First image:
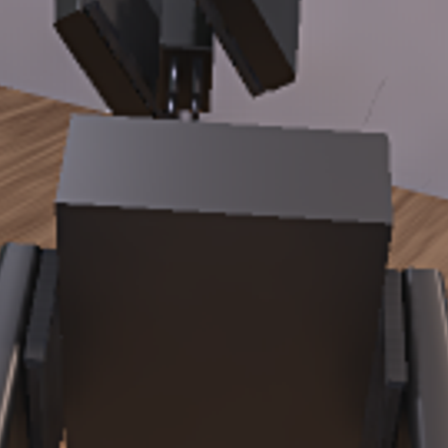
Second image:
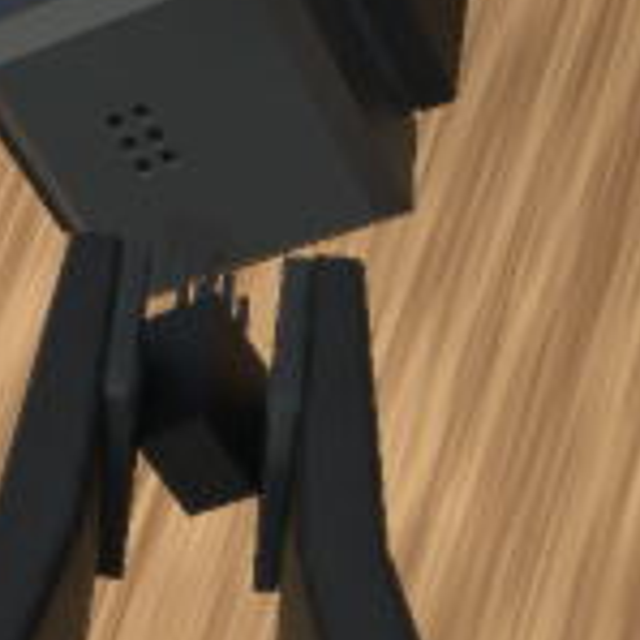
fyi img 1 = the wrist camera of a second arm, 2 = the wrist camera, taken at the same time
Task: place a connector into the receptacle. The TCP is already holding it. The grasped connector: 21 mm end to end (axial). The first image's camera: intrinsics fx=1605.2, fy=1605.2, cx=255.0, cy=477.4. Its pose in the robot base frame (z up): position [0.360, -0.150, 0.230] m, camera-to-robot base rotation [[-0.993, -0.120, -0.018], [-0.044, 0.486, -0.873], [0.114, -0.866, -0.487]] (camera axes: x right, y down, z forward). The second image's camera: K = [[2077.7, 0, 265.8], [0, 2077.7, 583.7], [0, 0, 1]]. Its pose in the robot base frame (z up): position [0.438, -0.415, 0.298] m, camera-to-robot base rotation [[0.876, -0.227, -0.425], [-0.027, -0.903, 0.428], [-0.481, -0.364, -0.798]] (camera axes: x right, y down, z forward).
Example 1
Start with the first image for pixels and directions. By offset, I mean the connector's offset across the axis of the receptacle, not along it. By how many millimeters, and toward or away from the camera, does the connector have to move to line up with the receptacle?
1.6 mm toward the camera.
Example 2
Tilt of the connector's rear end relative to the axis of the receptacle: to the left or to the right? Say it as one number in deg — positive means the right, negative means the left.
-2
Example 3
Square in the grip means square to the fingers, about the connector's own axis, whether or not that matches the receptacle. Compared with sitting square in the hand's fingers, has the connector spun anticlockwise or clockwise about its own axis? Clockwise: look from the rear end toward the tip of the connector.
anticlockwise
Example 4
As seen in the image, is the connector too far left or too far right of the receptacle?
Too far left
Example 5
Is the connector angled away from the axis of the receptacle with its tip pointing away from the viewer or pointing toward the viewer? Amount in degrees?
toward, 1 degree
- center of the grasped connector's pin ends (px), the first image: (183, 115)
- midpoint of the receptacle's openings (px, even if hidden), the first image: (256, 229)
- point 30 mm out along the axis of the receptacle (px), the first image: (263, 65)
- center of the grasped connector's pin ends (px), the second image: (214, 282)
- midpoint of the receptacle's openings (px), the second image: (142, 140)
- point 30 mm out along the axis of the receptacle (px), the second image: (98, 373)
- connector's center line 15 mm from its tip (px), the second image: (202, 412)
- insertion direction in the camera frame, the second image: [0.07, -0.74, 0.67]
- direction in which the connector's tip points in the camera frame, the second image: [0.04, -0.74, 0.67]
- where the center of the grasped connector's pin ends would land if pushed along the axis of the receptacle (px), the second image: (237, 122)
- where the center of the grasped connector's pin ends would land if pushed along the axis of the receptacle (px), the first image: (171, 236)
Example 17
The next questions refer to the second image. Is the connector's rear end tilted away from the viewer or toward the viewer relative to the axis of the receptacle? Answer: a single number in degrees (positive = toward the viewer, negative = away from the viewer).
+1
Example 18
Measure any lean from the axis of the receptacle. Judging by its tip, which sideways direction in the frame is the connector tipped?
Left
